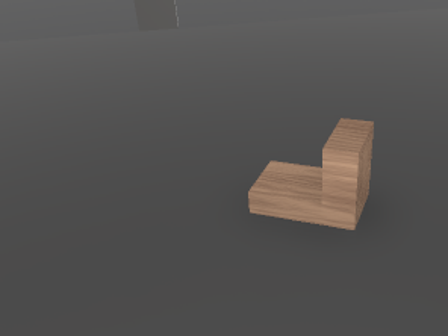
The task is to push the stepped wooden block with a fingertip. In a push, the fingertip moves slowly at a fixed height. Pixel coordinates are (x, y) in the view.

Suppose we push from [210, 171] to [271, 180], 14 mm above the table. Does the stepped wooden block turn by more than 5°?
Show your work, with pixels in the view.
In the view, it goes mostly right.
The center of mass is at [325, 181]. Projected to the push's height, it's at [325, 189].
The push's line passes through the center of mass.
Pushing right, through the center of mass, slides it with almost no turn.
Answer: No.
